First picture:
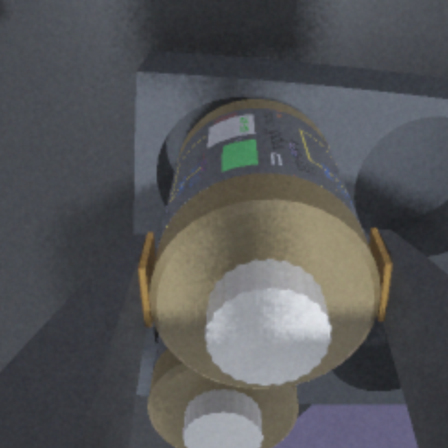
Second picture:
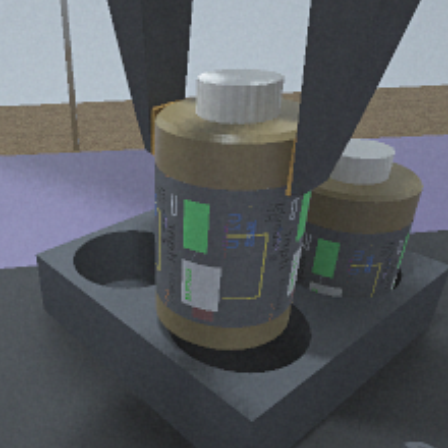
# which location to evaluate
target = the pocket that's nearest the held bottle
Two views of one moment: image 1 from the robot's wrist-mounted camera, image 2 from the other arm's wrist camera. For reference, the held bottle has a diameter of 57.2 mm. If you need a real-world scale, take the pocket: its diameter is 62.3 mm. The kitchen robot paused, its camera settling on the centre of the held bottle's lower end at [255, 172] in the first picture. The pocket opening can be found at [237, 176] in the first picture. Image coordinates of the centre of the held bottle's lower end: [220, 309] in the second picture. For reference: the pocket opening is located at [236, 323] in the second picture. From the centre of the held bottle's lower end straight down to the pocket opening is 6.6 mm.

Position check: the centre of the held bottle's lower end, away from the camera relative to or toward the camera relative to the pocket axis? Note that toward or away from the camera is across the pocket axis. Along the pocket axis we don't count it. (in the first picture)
toward
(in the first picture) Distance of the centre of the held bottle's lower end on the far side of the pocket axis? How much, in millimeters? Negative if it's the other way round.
-4.0
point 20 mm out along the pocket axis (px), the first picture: [238, 198]
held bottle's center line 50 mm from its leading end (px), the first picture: [260, 237]
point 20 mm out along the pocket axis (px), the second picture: [240, 285]
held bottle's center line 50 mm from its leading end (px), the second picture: [229, 206]
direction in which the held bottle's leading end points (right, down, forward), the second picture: [0.04, 0.86, 0.52]
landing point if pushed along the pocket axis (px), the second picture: [219, 321]
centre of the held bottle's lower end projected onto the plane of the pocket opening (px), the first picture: [254, 165]
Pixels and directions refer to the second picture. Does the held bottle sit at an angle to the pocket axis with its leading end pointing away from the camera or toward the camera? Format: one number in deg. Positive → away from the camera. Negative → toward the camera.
0
